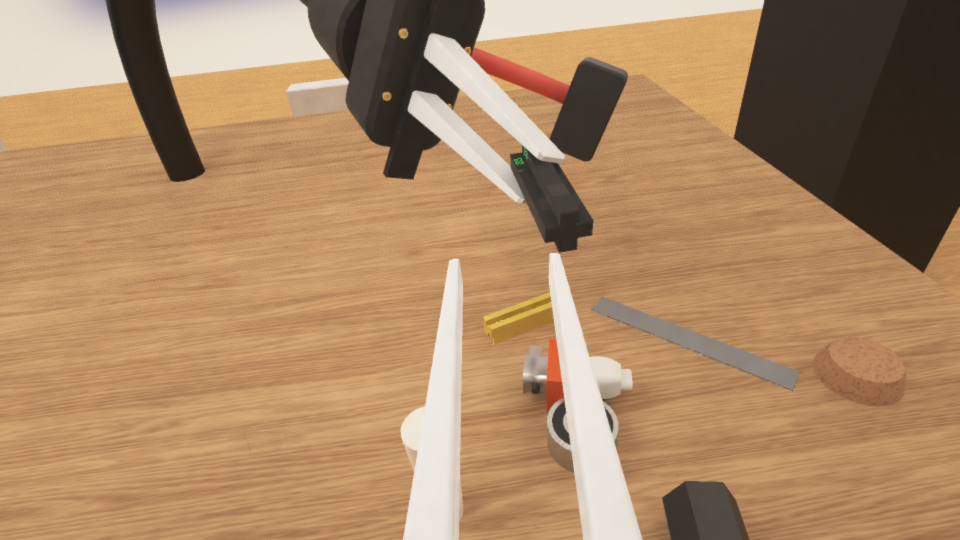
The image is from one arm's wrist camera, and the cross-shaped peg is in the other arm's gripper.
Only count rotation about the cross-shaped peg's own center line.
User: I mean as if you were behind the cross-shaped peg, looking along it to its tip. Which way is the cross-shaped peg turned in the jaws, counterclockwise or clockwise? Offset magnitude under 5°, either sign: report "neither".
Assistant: clockwise

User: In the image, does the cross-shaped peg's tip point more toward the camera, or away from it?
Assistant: toward

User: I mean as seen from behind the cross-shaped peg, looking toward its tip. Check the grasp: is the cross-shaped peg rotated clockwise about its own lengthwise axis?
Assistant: yes

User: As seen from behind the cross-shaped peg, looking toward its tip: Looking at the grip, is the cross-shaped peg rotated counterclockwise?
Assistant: no
